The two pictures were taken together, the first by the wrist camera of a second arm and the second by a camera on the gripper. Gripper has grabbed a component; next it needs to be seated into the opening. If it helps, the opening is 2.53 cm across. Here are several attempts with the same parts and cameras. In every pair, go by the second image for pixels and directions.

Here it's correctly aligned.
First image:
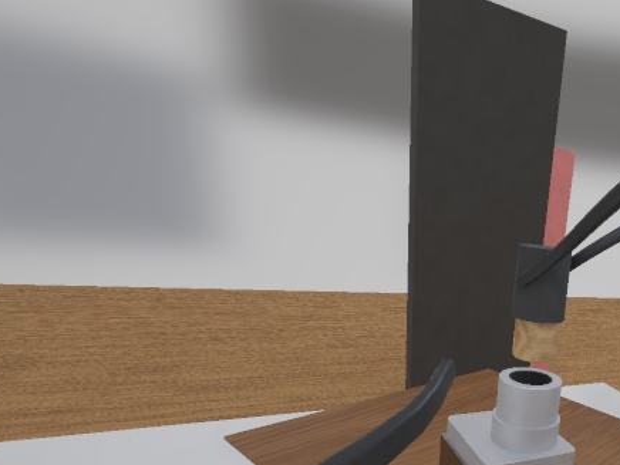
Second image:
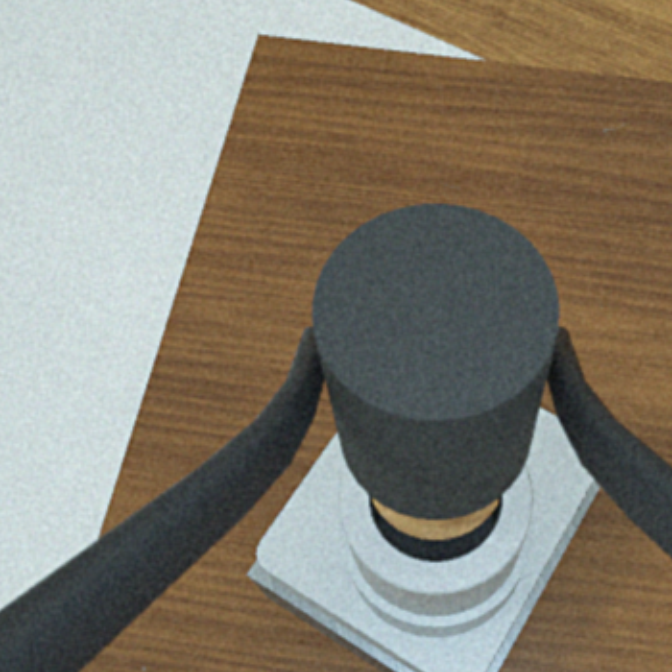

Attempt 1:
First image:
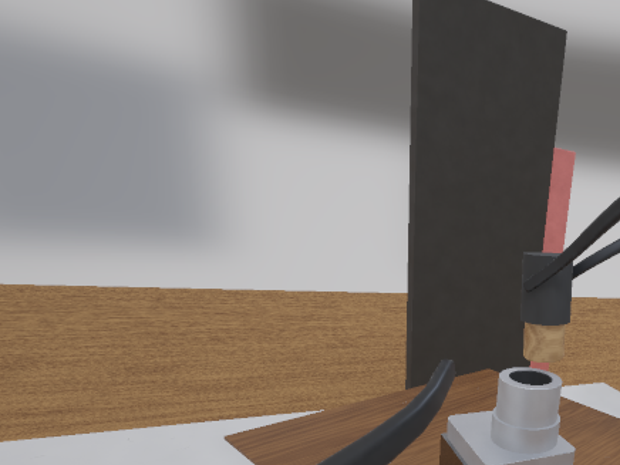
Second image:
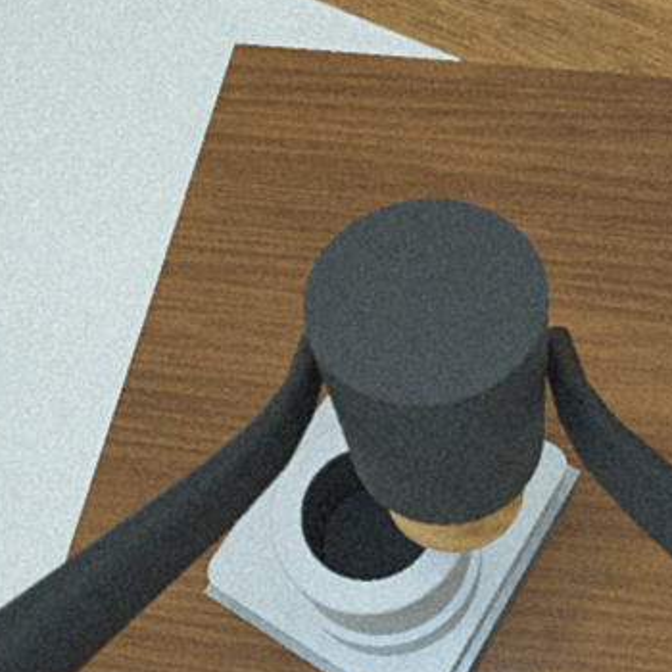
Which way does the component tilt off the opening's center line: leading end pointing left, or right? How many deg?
Right, 0.6 deg

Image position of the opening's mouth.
(369, 511)

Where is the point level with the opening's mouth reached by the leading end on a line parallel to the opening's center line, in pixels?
(456, 501)
